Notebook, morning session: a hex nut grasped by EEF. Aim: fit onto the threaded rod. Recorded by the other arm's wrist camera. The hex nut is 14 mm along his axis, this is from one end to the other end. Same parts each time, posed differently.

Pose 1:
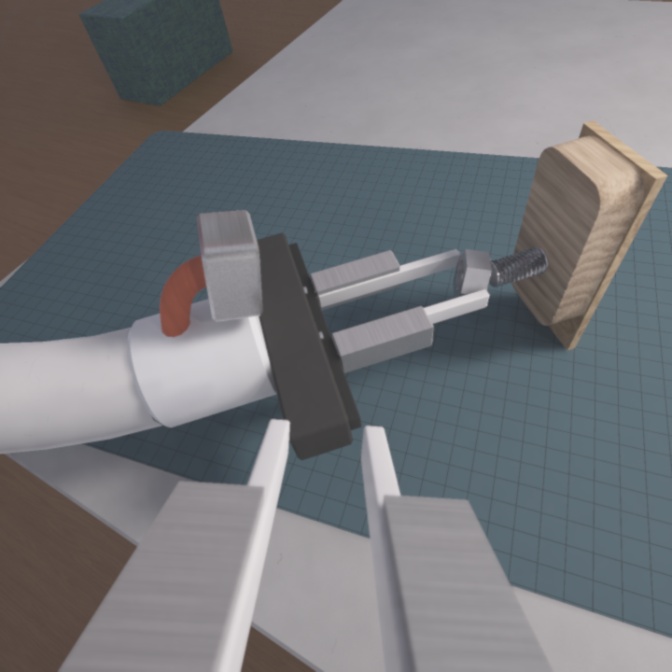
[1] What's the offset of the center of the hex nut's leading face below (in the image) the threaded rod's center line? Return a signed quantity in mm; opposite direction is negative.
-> 0.3

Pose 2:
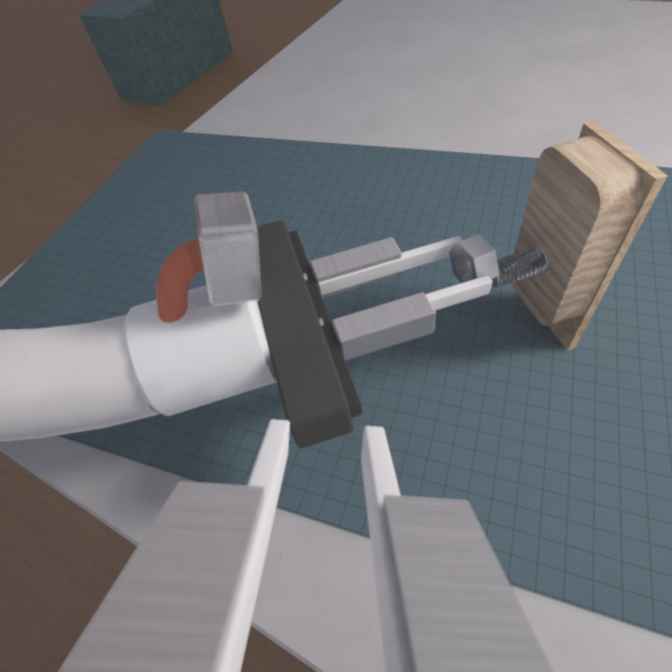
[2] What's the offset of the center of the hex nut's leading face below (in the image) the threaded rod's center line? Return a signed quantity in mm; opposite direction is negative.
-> -10.1

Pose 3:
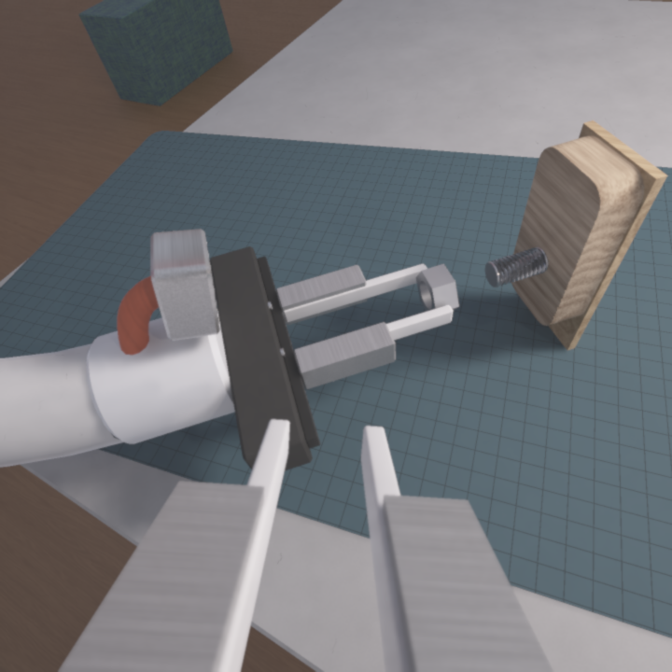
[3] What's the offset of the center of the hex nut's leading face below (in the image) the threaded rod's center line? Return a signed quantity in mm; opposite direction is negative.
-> 0.0

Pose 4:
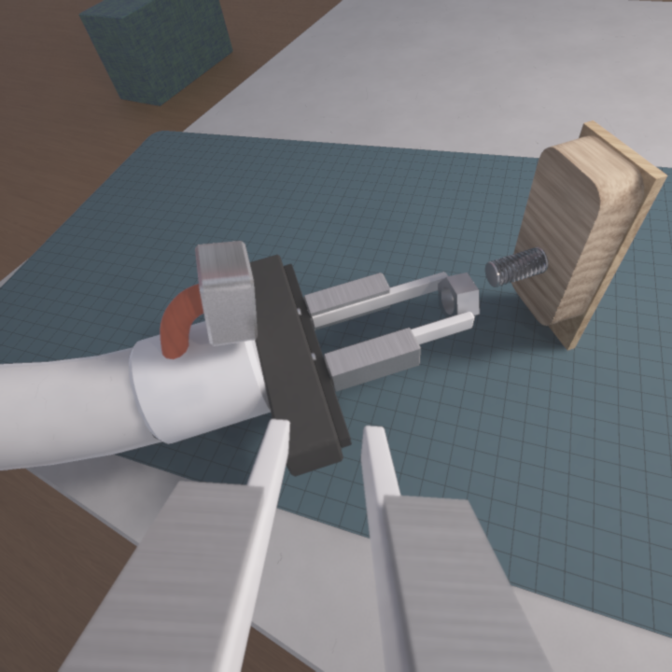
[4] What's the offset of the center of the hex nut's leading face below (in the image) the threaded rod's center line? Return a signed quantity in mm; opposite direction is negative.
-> 8.0

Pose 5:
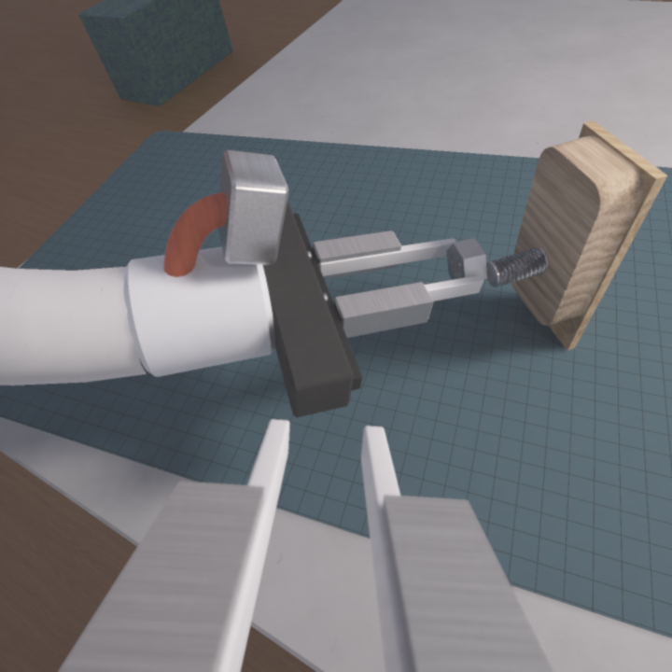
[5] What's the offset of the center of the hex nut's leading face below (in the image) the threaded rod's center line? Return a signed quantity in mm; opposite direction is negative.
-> -9.8

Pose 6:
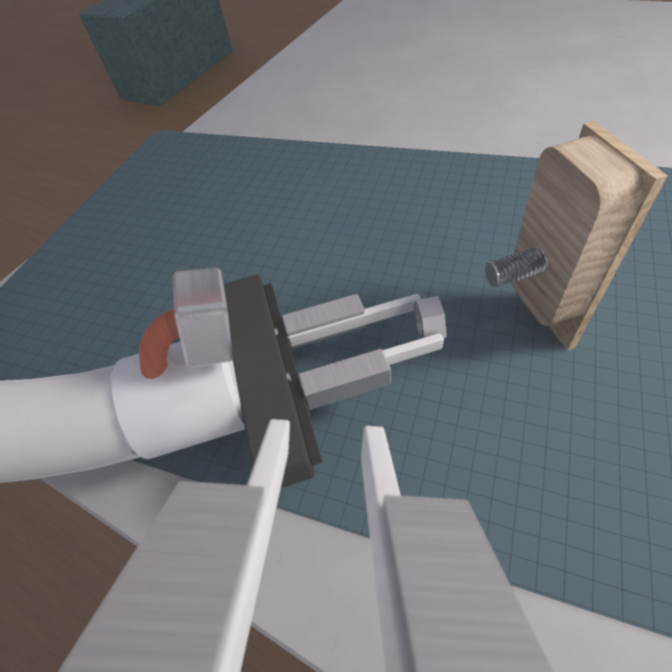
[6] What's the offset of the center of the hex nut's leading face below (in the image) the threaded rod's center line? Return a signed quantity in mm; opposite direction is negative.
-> 15.9

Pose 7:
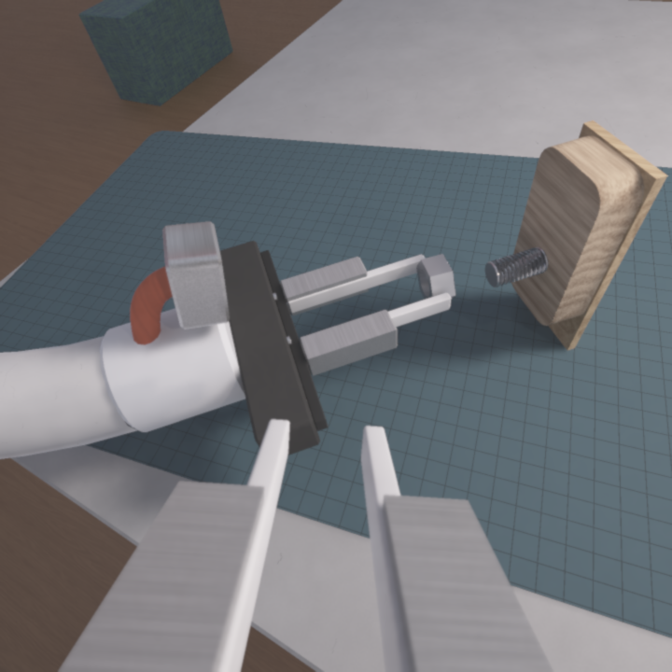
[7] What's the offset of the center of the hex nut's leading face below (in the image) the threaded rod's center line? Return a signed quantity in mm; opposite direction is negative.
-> -6.1
